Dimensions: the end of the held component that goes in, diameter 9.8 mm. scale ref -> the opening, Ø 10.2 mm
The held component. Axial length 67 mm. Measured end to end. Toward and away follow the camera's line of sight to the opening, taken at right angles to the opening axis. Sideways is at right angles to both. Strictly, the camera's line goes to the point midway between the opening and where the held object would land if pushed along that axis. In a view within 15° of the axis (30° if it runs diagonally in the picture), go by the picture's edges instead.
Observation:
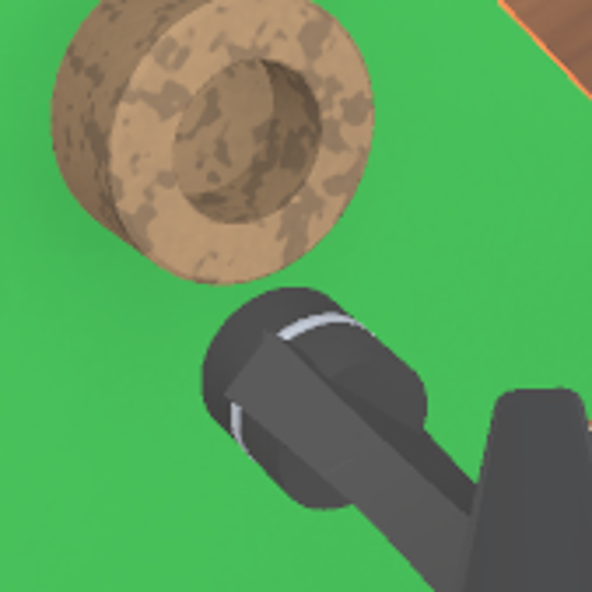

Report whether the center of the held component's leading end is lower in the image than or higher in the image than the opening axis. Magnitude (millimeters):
lower, 9.8 mm
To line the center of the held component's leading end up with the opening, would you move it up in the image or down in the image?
up
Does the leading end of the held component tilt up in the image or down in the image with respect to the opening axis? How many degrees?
up, 5 deg
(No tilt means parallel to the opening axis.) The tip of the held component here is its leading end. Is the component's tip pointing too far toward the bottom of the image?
No
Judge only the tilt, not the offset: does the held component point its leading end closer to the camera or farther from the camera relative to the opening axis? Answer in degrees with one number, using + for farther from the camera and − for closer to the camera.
-5
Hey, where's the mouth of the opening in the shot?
(251, 144)
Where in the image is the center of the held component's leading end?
(271, 357)
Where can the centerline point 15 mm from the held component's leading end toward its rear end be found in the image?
(418, 495)
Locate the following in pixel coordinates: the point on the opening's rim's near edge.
(192, 102)
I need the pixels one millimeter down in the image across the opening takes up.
16.8
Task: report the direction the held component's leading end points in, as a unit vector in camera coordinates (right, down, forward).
[-0.60, -0.52, 0.61]
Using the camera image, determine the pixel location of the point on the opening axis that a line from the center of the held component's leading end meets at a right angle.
(322, 186)
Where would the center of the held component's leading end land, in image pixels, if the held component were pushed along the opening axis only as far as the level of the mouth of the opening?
(204, 308)
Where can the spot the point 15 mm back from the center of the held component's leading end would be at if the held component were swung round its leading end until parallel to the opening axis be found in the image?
(420, 466)
